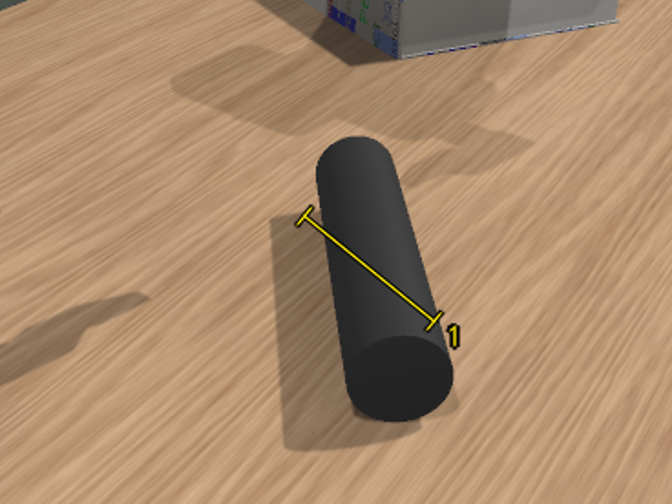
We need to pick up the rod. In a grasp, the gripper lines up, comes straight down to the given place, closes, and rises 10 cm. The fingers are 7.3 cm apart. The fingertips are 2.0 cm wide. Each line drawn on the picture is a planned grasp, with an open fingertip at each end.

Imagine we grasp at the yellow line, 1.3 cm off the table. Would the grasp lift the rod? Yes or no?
No
